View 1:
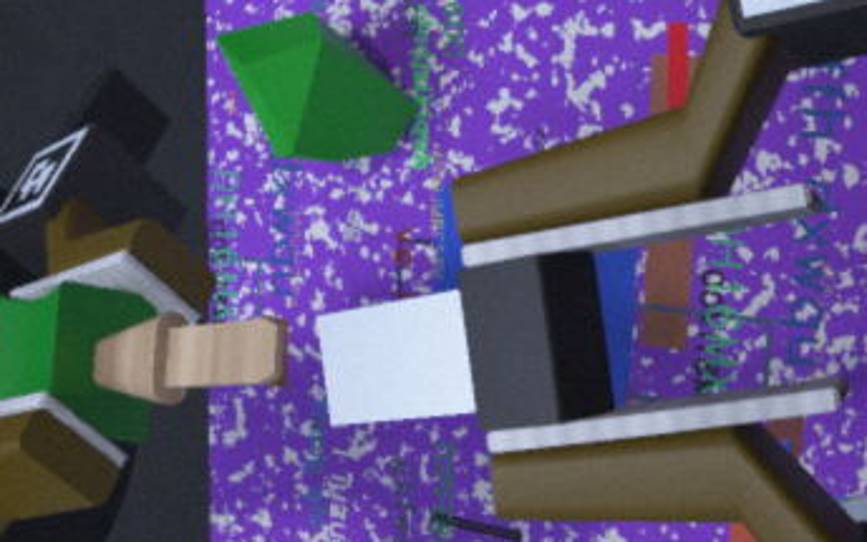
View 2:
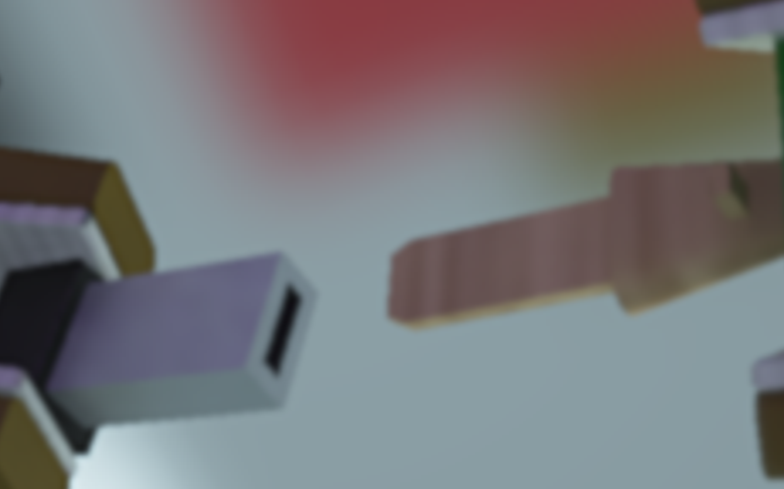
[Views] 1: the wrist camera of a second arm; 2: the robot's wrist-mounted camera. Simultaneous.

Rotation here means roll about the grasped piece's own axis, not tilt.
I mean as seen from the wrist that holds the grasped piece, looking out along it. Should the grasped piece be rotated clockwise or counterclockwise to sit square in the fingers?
counterclockwise
